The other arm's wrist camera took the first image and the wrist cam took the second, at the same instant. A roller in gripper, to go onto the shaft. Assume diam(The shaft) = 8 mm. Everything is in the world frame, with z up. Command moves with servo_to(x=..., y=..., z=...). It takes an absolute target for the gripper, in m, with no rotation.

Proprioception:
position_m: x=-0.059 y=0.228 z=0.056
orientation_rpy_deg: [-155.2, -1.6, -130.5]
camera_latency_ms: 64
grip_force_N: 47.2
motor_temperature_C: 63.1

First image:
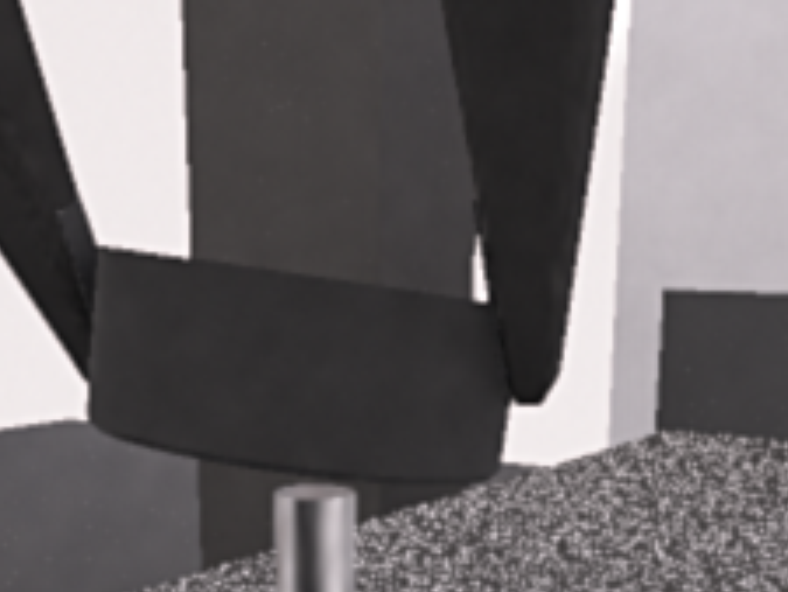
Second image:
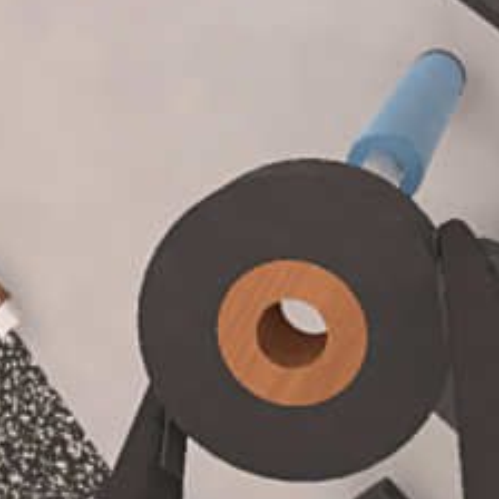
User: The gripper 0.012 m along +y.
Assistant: servo_to(x=-0.059, y=0.240, z=0.056)
